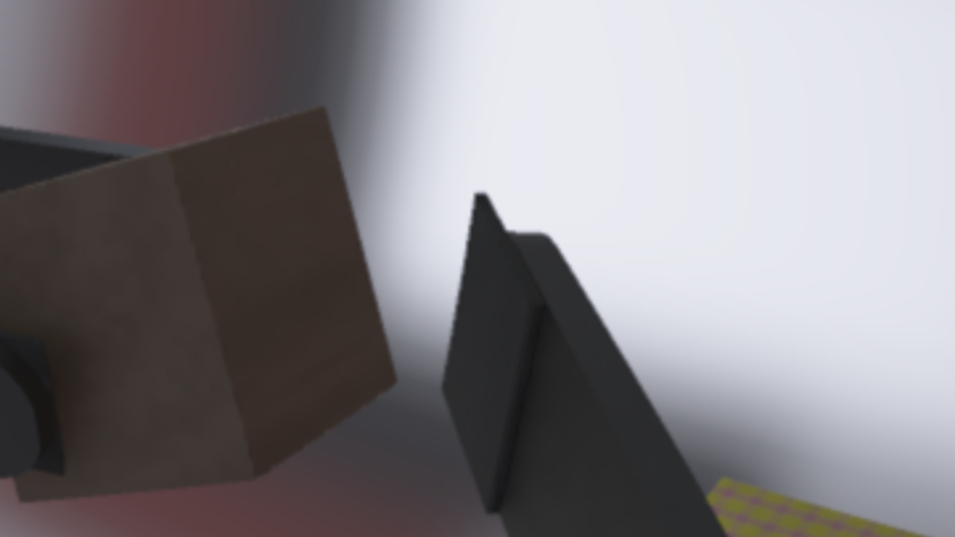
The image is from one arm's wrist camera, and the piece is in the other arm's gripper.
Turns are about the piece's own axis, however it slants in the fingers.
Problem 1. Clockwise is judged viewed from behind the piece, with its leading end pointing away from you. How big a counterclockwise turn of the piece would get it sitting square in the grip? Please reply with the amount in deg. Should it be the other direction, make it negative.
-16
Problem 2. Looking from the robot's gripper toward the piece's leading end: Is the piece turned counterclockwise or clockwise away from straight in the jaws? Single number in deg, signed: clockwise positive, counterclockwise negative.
-16
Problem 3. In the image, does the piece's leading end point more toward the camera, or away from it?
toward
